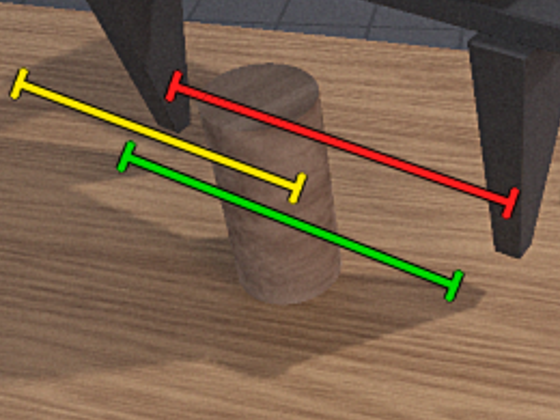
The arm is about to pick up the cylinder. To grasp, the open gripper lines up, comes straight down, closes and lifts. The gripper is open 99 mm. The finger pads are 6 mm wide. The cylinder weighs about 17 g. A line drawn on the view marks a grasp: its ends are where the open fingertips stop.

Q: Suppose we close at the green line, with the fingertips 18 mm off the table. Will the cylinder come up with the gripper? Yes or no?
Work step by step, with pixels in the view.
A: Open fingertips: (126, 156) and (454, 285)
Way in: clear.
The fingers overlap it by 35 mm from their tips.
Width at the pads: 25 mm
Once gripped, the pads press on it head-on.
Weight: about 17 g
Center of mass: (275, 187), 1 mm horizontally from the middle of where it's gripped
The pads can hold that.
Answer: Yes
